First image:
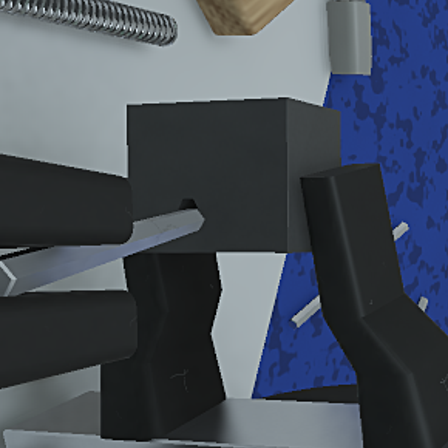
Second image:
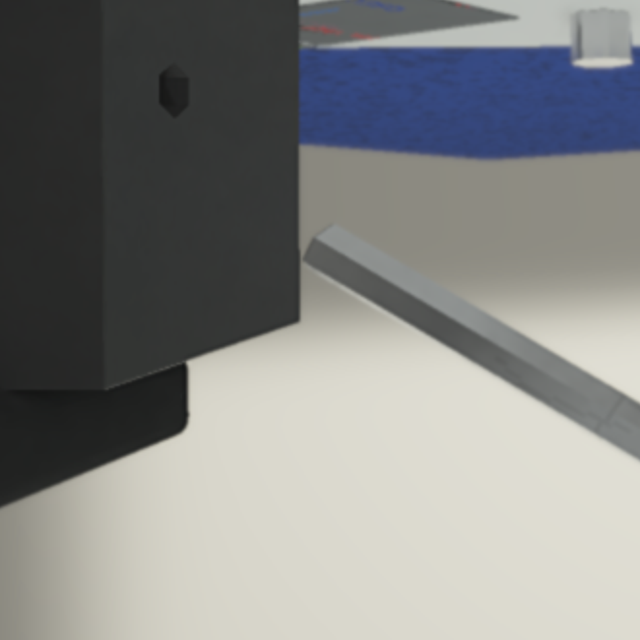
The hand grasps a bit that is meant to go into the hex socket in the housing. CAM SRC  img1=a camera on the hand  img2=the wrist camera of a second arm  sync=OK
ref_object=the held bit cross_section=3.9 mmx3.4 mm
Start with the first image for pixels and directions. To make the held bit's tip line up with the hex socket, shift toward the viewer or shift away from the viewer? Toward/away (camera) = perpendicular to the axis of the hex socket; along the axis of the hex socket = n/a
away

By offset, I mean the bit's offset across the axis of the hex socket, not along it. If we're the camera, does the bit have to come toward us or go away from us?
away from us

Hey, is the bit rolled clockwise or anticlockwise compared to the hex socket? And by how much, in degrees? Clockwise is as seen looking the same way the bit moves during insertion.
anticlockwise, 2°

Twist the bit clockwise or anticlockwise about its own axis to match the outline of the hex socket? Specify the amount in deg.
clockwise, 2°

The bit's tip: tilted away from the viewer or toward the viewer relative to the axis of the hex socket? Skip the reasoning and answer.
away

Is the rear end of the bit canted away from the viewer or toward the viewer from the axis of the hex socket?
toward

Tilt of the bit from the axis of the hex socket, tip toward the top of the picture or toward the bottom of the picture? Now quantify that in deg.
up, 5°

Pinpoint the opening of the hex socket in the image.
(188, 208)

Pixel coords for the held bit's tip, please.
(191, 219)

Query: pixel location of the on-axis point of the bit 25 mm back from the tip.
(145, 233)

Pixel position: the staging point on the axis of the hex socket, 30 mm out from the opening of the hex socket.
(33, 200)

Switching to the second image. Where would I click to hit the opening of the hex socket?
(174, 90)

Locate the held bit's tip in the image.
(319, 245)

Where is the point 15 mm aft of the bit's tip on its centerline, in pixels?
(494, 348)

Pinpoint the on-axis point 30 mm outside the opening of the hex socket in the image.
(576, 91)

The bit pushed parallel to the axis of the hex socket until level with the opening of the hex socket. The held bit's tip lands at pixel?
(155, 244)

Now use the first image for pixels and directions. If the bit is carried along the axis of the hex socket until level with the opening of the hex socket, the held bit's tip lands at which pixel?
(242, 221)

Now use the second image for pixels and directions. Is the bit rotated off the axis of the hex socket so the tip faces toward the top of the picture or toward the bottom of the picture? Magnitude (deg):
up, 28°

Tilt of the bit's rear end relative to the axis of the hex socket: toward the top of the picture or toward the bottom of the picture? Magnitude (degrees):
down, 28°
